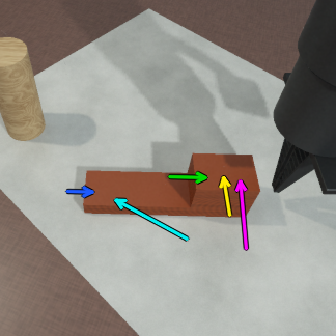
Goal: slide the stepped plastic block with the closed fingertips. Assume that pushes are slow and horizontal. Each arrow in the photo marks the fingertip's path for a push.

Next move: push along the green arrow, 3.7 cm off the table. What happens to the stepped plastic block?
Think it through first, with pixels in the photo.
The push goes from [169, 176] to [205, 177].
In the photo, it goes mostly right.
The center of mass is at [187, 188]. Projected to the push's height, it's at [190, 177].
The push's line passes through the center of mass.
Pushing right, through the center of mass, slides it with almost no turn.
Answer: It slides along with almost no turn.
